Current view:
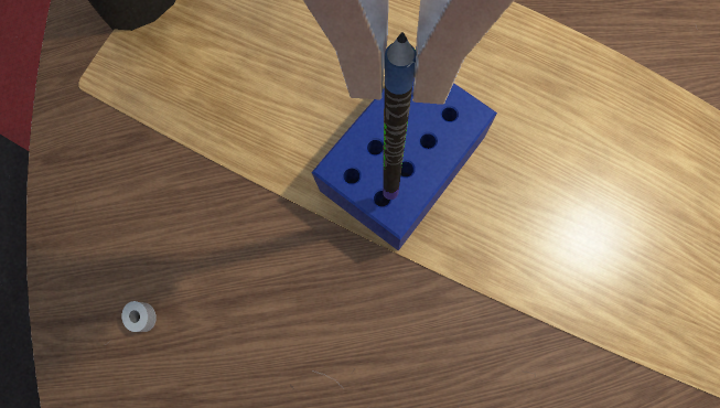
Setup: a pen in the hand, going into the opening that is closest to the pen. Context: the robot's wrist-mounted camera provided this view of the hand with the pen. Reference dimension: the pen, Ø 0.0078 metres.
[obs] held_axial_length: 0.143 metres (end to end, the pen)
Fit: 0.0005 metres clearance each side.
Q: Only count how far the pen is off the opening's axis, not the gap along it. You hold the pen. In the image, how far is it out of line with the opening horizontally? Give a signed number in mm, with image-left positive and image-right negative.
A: -4.4 mm

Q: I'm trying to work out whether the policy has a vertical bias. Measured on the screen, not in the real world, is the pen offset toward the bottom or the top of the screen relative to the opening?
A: Bottom

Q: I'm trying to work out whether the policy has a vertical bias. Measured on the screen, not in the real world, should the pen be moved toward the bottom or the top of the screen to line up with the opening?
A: Top

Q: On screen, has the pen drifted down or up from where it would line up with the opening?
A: Down
